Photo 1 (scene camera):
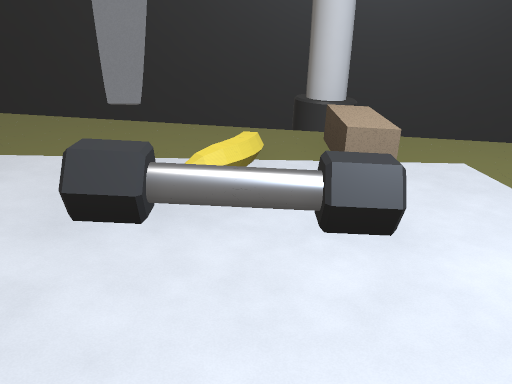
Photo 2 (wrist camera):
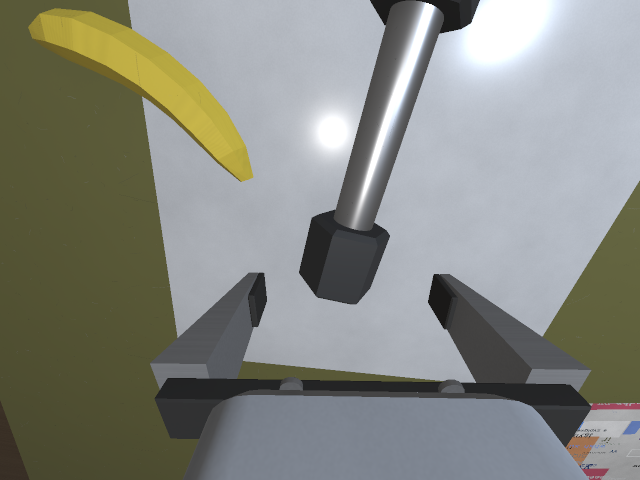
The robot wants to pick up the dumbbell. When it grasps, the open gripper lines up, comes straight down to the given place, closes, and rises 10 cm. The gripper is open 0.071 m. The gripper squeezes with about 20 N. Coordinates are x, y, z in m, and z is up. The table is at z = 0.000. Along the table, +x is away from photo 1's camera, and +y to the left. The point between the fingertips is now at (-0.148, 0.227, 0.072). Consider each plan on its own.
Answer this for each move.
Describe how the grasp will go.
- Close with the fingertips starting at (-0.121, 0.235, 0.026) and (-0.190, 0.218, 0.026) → It slips out of the fingers as they lift.
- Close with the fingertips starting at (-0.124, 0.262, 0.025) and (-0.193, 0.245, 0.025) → It slips out of the fingers as they lift.
